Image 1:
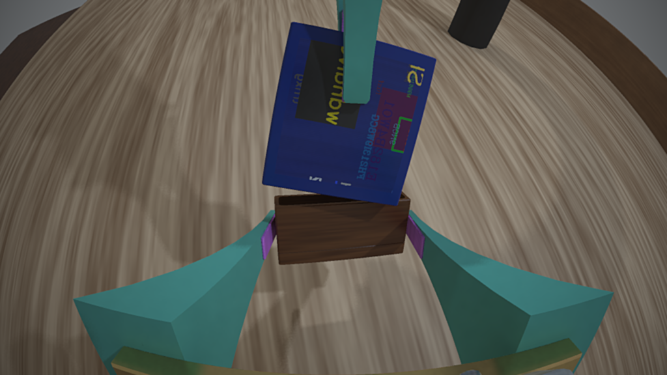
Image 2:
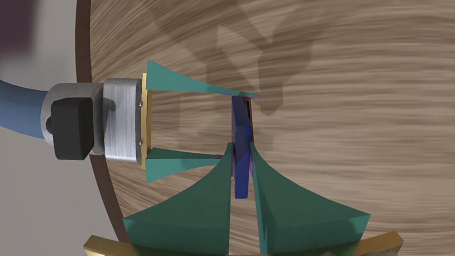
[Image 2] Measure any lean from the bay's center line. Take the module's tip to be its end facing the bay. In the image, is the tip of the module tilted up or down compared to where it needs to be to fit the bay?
up
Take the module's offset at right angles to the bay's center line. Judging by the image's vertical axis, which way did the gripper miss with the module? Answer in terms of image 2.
Up
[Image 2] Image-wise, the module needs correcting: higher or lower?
Lower
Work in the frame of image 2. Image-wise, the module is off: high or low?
High
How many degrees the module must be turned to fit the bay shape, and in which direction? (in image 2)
5.0° counterclockwise
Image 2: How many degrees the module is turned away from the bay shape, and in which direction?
5.0° clockwise
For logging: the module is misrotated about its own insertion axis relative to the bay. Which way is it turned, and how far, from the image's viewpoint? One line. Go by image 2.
clockwise 5.0 degrees
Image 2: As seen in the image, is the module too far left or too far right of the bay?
Too far left
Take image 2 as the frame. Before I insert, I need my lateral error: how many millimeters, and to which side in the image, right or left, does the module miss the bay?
8.6 mm, left
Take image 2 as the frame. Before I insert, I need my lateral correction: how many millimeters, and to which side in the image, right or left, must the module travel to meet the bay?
8.6 mm, right
